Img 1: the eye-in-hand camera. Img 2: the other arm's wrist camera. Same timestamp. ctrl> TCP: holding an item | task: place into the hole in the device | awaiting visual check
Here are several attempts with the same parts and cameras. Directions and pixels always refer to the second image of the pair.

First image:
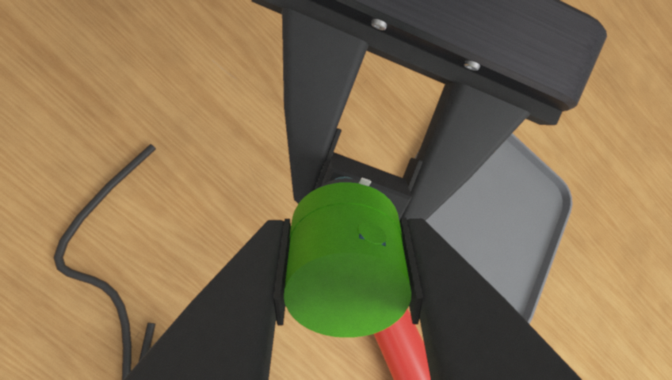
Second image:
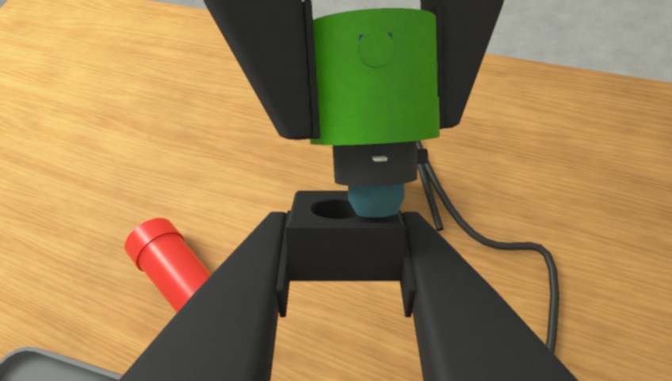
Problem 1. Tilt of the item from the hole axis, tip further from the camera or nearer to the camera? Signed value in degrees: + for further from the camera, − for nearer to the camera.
-9
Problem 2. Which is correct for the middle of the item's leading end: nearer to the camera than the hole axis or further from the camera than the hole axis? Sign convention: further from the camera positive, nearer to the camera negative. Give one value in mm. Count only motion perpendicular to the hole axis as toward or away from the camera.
-5
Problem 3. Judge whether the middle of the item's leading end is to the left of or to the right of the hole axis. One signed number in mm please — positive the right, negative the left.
10
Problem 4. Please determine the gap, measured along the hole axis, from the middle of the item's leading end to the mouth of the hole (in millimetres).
1

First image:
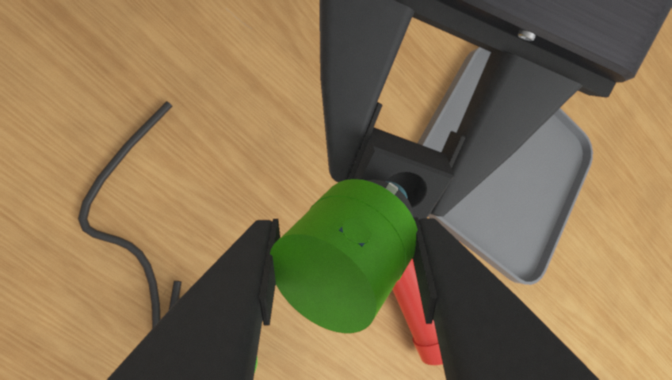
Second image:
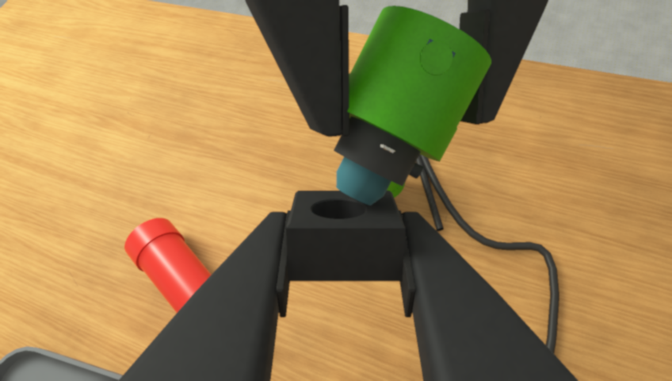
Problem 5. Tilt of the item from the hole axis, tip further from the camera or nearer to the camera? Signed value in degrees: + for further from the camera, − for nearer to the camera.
-13
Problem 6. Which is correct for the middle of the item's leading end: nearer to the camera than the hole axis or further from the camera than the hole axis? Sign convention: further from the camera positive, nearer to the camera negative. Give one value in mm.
2
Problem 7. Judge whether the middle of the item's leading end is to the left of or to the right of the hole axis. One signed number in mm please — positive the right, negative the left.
4
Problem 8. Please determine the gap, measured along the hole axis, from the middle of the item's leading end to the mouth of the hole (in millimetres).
3

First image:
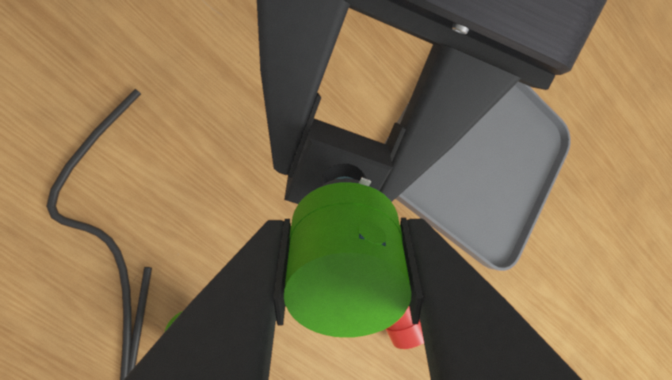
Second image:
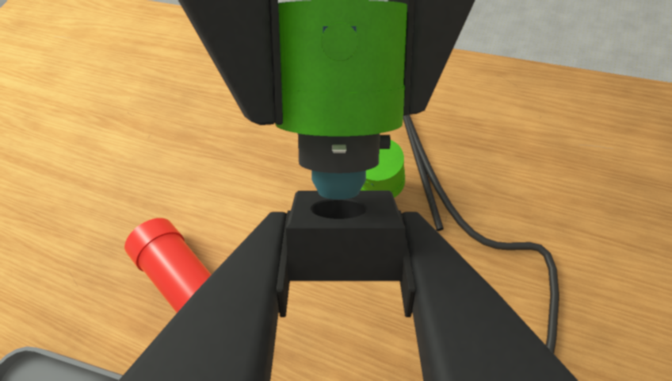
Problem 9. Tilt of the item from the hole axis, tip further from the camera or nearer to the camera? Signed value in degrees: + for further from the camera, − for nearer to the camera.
0
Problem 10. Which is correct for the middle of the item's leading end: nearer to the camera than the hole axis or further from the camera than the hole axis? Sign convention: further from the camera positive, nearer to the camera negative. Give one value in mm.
0
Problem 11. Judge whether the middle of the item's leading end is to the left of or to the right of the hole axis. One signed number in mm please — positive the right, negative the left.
0
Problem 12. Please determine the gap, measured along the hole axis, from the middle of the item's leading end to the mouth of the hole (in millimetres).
4

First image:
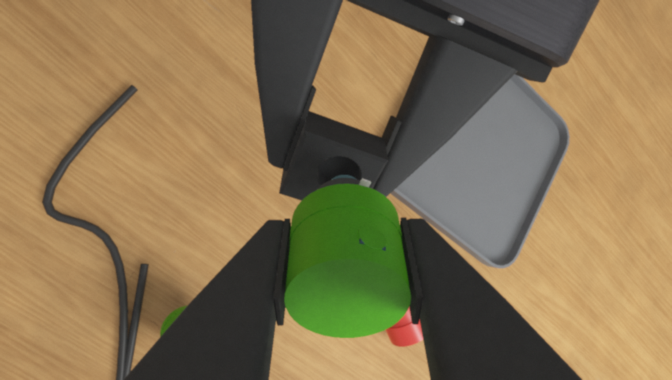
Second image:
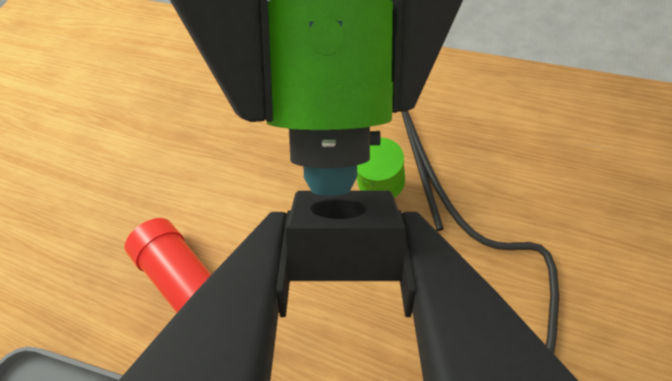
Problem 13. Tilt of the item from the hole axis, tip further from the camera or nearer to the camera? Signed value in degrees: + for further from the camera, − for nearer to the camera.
-2
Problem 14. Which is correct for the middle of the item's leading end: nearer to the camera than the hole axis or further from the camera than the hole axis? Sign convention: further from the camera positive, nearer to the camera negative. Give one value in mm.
1
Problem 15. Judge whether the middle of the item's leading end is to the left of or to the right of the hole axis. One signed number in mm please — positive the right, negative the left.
-2
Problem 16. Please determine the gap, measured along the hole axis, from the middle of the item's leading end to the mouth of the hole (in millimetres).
5

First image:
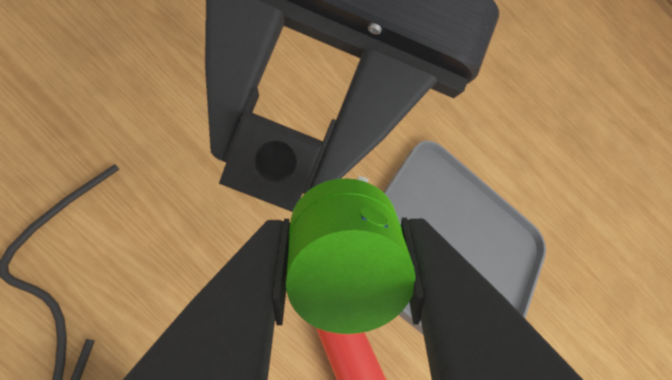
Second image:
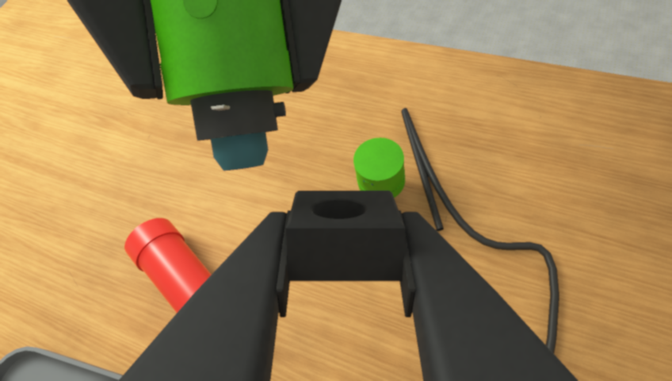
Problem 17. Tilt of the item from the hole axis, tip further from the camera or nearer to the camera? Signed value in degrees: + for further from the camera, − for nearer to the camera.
-12
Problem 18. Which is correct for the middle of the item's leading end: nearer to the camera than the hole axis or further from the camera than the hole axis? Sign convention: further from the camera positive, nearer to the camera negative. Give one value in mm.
4
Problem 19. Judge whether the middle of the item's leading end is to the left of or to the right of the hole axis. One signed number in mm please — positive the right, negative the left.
-25
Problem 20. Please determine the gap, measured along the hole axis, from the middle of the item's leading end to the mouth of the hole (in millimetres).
11
